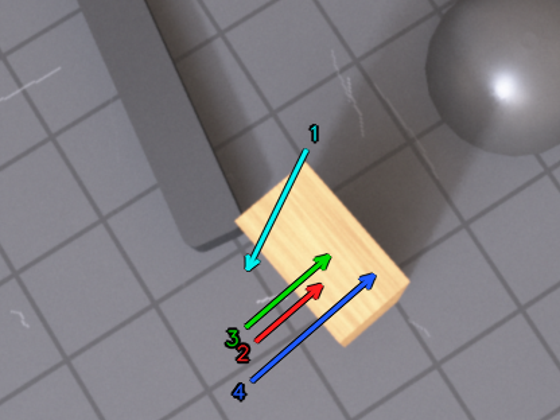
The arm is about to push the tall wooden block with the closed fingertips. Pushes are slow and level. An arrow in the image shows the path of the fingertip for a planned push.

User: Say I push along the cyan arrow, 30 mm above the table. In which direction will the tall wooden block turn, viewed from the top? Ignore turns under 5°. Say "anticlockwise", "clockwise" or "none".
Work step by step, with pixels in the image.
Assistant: The push goes from (306, 150) to (248, 268).
In the image, it goes mostly down.
The center of mass is at (327, 267). Projected to the push's height, it's at (329, 271).
The push's line passes left of the center of mass.
Pushing down, left of the center of mass, turns it counterclockwise.
Answer: anticlockwise
